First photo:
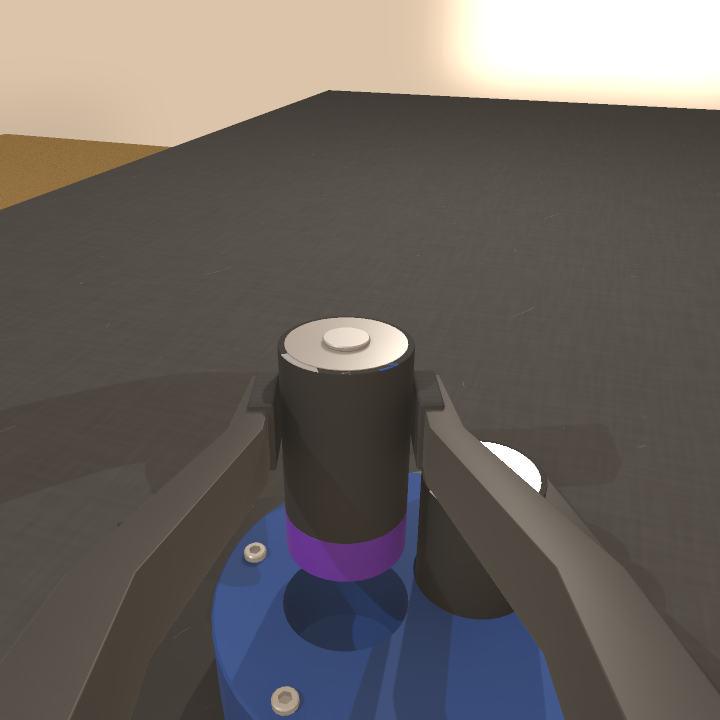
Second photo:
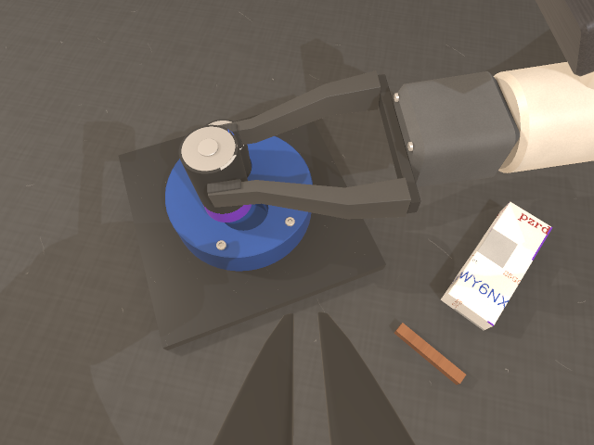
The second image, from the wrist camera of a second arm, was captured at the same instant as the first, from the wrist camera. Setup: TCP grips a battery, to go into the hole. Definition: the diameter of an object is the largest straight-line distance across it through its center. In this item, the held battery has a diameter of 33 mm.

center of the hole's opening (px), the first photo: (345, 598)
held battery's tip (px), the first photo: (346, 539)
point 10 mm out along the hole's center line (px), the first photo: (345, 572)
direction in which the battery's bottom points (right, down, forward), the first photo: [-0.01, 0.89, 0.45]
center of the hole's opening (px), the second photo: (244, 208)
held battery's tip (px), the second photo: (228, 201)
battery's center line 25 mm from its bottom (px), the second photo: (221, 182)
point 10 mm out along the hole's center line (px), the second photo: (242, 202)
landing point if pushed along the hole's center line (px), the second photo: (231, 209)
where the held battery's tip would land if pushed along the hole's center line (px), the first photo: (346, 572)
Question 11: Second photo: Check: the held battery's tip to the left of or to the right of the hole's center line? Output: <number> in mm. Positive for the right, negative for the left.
-9.3
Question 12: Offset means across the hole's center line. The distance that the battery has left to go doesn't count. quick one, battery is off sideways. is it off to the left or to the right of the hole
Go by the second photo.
to the left
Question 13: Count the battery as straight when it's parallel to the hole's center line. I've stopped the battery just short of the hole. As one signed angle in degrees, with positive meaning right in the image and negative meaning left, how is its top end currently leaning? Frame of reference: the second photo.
-2°
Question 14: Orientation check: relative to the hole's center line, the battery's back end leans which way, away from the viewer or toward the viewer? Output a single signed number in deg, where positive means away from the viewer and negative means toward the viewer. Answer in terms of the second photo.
1
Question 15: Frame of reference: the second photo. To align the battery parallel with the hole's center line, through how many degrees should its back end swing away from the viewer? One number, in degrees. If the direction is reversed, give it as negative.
-1
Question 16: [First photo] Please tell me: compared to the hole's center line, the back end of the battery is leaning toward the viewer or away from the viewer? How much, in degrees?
away, 2 degrees
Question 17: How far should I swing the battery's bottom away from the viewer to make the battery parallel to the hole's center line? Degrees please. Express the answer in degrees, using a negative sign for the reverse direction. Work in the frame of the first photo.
2
